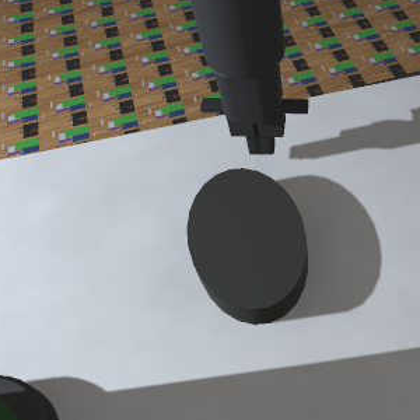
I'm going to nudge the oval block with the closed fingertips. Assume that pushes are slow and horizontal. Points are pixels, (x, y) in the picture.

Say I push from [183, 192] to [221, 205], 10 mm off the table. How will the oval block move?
It slides, and turns clockwise by about 10° (seen from above).
